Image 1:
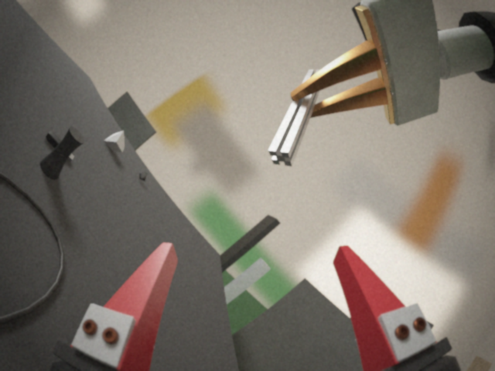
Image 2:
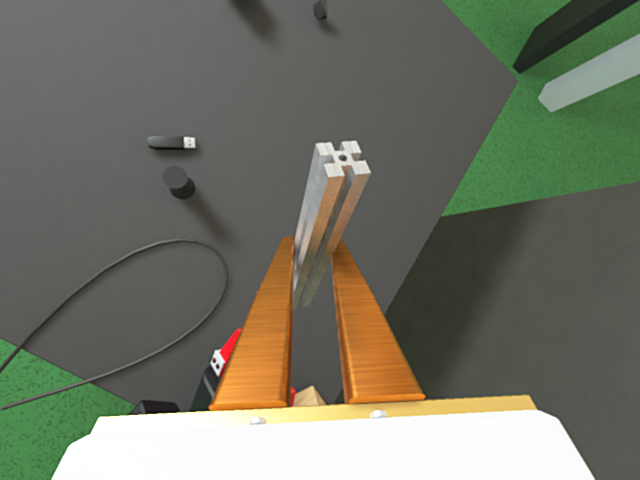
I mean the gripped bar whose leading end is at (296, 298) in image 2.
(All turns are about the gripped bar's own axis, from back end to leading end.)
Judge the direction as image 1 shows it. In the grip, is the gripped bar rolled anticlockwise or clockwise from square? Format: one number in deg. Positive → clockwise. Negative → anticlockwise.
13
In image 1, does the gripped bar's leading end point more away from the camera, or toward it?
toward
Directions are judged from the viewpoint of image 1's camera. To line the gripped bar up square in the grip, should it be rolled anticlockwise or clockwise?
anticlockwise
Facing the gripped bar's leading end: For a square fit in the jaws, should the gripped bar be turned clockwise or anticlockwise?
anticlockwise
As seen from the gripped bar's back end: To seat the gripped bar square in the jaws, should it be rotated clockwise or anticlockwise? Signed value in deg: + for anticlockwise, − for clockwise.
-13
